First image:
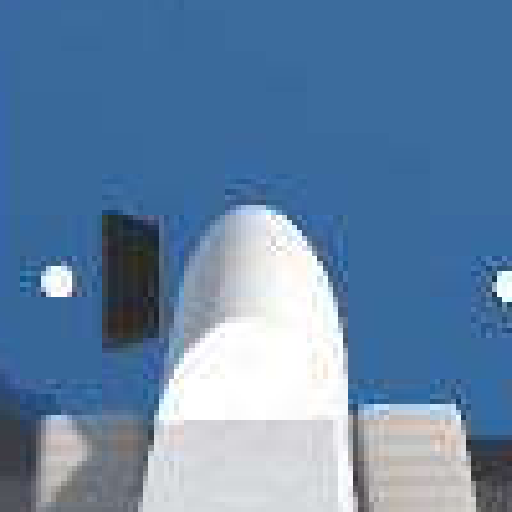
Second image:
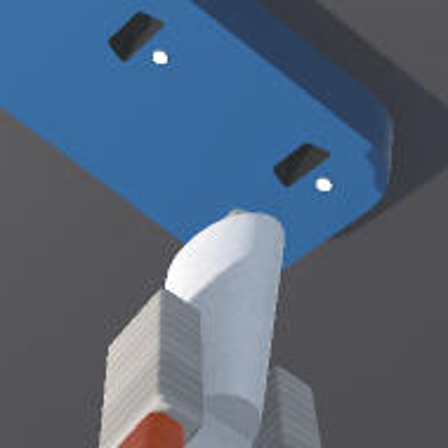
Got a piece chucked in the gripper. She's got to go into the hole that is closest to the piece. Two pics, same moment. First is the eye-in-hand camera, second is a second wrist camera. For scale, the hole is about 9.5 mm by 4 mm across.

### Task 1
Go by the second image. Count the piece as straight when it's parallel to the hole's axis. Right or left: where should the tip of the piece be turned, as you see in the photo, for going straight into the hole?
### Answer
right

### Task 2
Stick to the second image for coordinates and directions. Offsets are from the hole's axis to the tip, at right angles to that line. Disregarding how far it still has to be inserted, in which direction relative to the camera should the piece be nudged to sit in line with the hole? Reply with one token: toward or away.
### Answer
away

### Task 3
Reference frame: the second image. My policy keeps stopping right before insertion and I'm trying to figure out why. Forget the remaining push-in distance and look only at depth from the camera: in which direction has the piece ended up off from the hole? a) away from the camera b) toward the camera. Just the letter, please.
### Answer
b

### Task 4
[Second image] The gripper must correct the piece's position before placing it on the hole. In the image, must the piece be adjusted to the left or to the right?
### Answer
To the right

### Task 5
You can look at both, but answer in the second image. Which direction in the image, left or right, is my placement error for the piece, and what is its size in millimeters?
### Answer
Left, 7.1 mm
